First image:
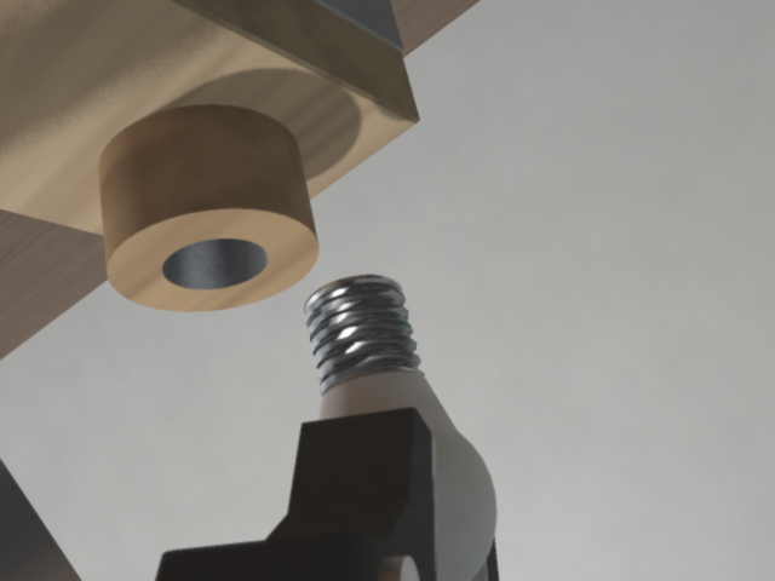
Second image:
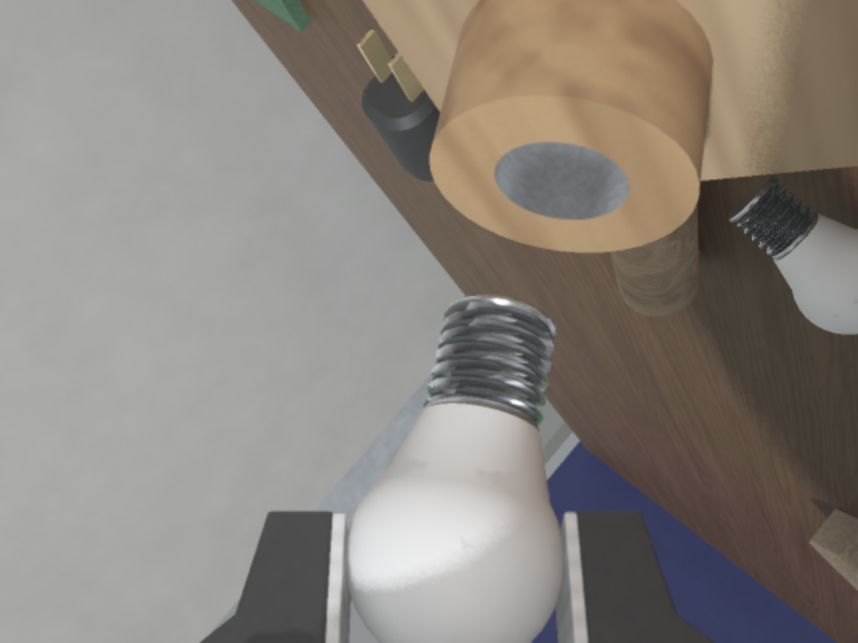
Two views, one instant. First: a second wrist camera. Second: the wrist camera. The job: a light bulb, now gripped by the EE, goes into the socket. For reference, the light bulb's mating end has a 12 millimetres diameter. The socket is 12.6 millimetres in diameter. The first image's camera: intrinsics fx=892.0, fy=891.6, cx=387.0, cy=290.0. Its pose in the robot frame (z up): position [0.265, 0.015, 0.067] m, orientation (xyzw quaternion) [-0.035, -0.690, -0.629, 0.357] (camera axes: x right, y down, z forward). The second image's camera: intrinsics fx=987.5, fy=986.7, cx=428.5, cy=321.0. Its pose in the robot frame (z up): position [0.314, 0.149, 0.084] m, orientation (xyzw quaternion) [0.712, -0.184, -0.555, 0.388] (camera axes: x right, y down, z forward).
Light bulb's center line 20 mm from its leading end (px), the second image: (464, 505)
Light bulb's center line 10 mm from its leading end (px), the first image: (370, 376)
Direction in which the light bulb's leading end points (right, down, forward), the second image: [0.21, -0.89, 0.41]
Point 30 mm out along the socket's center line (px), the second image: (504, 492)
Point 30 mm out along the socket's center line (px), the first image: (252, 514)
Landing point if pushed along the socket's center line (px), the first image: (340, 238)
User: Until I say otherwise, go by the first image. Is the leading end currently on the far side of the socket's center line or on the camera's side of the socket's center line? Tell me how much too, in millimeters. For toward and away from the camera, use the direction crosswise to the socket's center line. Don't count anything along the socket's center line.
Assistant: 1.3 mm to the camera's side
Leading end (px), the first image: (353, 296)
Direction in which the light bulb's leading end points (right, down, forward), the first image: [-0.21, -0.88, 0.42]
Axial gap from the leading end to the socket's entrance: 7.9 mm
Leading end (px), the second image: (501, 319)
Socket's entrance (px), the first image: (216, 265)
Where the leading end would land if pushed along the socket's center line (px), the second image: (514, 254)
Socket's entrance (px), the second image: (560, 183)
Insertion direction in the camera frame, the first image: [-0.21, -0.88, 0.42]
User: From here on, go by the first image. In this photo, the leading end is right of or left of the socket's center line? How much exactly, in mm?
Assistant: 15.1 mm right
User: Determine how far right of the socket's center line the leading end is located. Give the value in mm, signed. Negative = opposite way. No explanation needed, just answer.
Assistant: +15.1
